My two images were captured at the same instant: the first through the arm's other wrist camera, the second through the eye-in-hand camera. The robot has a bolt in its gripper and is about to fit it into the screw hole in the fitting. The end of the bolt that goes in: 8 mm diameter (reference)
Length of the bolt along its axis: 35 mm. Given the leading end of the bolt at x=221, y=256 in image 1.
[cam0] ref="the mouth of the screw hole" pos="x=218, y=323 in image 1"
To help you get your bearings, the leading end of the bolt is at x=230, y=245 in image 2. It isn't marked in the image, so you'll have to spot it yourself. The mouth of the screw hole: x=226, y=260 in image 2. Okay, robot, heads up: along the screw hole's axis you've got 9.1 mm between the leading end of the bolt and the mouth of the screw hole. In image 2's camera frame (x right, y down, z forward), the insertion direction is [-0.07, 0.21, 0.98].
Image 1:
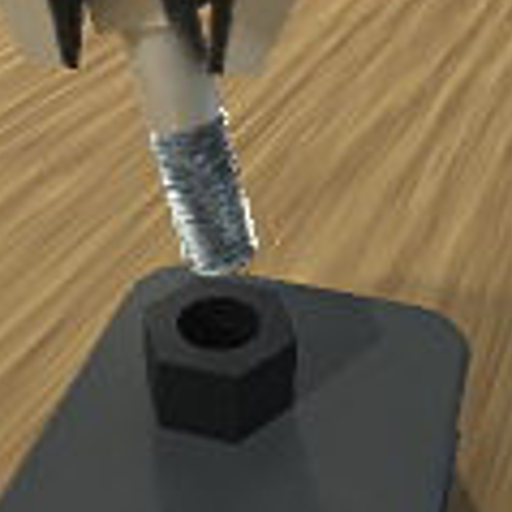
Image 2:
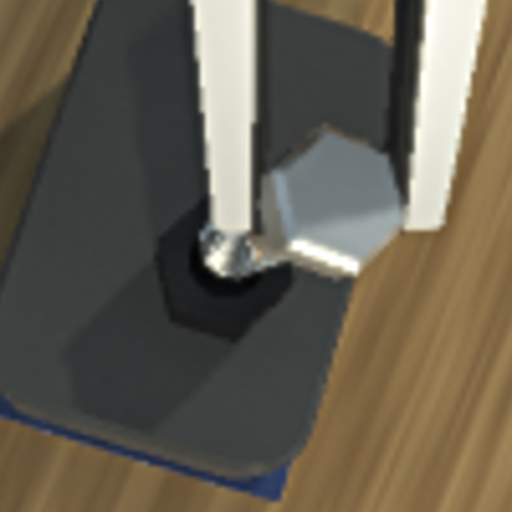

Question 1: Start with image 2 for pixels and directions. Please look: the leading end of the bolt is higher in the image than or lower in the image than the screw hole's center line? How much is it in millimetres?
0 mm
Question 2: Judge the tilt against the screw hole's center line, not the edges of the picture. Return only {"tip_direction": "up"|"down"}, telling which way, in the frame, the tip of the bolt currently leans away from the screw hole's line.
{"tip_direction": "up"}
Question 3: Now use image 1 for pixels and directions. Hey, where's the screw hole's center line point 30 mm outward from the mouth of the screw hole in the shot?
x=217, y=81
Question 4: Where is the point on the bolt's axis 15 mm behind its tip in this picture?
x=189, y=131
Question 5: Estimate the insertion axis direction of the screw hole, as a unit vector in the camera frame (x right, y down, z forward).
[0.06, 0.81, 0.58]
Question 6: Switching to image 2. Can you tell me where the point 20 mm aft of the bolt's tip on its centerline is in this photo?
x=289, y=220
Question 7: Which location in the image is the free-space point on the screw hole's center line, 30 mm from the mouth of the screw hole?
x=251, y=200
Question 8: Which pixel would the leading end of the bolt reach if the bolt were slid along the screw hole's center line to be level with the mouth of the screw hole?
x=223, y=261
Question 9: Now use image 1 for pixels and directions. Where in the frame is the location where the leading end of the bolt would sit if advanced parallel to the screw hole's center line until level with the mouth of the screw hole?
x=221, y=322
